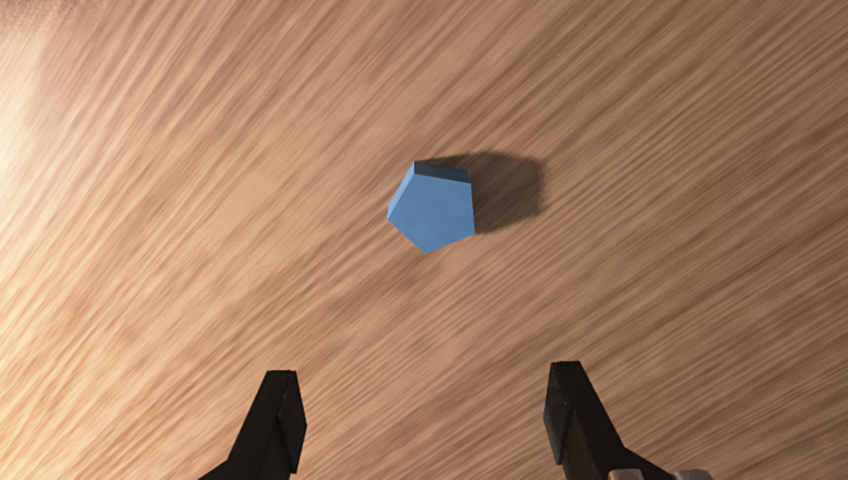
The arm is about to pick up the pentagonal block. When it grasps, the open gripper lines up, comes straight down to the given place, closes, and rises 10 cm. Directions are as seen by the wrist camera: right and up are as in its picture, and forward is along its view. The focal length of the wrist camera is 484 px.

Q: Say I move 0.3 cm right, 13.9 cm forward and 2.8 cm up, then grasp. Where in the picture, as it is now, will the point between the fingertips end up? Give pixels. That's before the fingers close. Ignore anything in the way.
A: (429, 270)

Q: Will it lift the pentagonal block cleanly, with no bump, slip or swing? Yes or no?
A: No

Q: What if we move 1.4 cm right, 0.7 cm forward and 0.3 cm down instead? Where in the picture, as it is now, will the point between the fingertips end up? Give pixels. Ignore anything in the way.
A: (469, 398)

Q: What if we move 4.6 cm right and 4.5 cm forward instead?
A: (543, 357)

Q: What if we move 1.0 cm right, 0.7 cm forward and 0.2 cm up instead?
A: (455, 380)

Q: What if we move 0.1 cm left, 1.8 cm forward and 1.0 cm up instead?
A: (422, 348)

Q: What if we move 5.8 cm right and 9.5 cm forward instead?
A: (542, 332)

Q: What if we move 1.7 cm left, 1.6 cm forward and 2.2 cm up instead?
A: (373, 312)

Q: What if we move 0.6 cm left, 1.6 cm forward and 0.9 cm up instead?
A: (405, 350)

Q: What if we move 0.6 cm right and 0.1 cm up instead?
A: (445, 389)
